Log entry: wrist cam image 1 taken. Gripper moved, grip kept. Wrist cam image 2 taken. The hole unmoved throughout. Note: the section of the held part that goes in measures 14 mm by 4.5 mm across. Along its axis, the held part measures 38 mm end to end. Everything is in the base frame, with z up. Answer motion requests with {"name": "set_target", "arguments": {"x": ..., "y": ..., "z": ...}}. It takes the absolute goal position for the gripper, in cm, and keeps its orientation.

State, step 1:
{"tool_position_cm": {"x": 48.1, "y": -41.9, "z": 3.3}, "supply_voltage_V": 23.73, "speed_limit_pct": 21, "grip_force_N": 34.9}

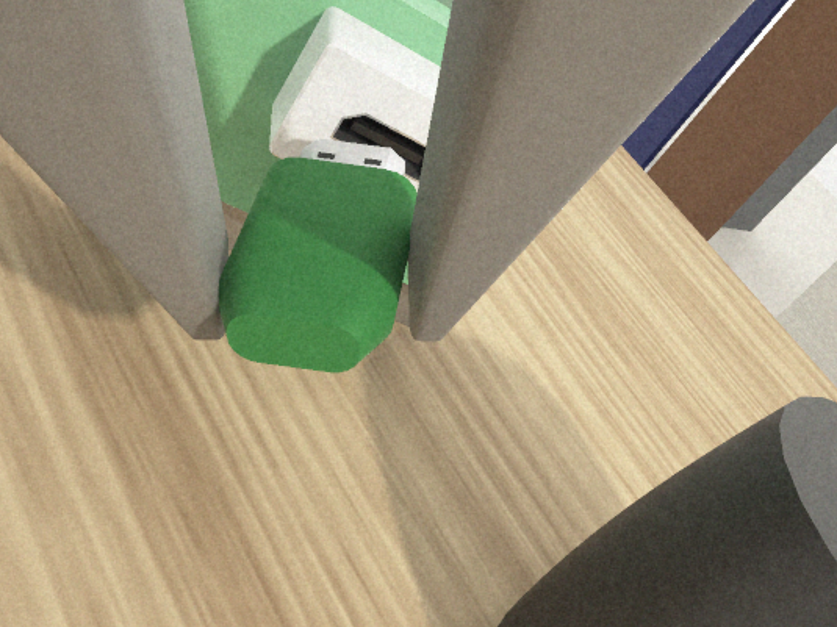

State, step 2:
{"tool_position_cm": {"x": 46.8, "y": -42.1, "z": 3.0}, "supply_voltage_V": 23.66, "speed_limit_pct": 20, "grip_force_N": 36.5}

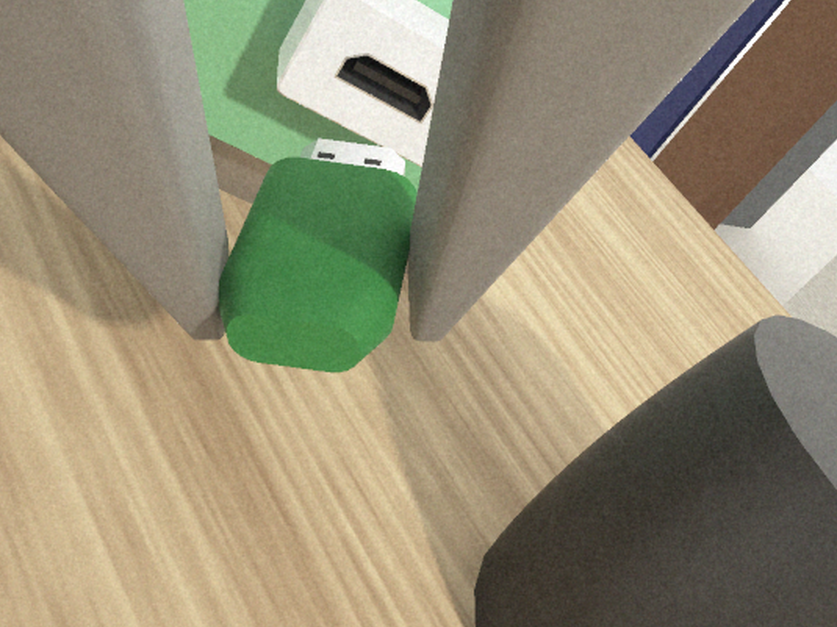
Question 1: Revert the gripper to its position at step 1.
{"name": "set_target", "arguments": {"x": 48.1, "y": -41.9, "z": 3.3}}
